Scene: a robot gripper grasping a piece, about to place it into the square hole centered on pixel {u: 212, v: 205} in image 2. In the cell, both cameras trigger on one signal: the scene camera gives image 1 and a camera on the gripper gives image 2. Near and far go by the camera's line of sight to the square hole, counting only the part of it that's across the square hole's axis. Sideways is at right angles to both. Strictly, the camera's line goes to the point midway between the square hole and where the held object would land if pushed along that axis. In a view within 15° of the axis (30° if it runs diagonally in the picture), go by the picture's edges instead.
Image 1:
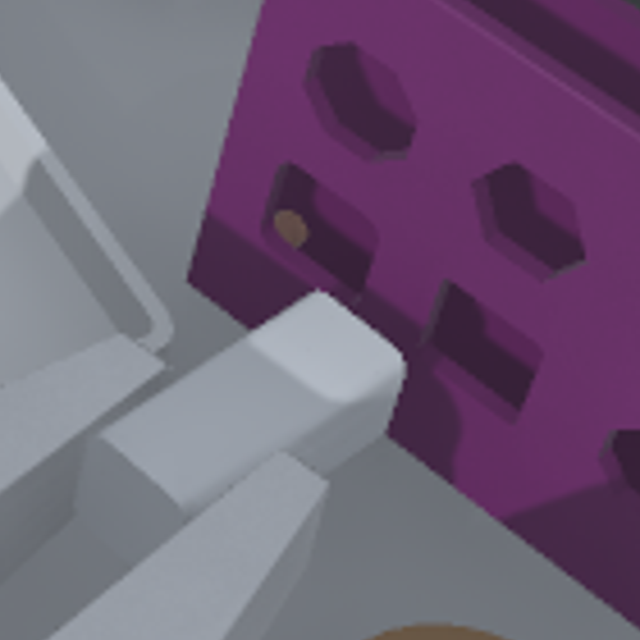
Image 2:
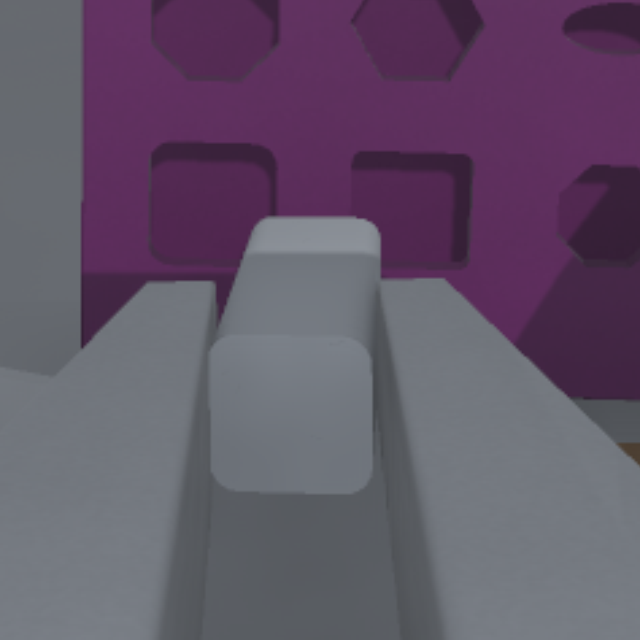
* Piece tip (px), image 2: [316, 280]
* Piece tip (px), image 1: [347, 363]
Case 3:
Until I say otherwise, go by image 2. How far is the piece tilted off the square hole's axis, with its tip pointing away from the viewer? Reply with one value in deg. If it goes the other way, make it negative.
2
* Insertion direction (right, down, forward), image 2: [0.03, -0.15, 0.99]
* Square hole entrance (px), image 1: [318, 233]
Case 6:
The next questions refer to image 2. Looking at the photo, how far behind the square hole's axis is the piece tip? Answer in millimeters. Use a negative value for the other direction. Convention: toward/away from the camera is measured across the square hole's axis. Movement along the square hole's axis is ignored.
4.9
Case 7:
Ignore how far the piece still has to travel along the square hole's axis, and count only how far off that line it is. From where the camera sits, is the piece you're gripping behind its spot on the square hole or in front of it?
Behind
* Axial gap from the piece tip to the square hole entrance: 8.9 mm
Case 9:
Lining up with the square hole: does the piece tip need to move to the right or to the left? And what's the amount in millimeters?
Left, 13.5 mm
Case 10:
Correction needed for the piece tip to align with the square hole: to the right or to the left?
Left
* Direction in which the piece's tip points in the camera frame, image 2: [0.09, -0.11, 0.99]
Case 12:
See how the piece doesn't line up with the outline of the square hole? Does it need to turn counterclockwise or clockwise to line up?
clockwise
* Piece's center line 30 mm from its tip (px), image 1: [180, 476]
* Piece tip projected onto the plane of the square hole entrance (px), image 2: [316, 254]
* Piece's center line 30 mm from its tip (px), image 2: [297, 378]
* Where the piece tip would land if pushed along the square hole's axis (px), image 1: [391, 327]
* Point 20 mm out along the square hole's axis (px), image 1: [216, 313]
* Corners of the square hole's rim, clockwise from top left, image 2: [148, 140], [277, 144], [275, 268], [147, 264]
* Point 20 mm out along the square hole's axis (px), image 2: [199, 262]
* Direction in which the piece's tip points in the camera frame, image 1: [0.77, -0.37, 0.52]
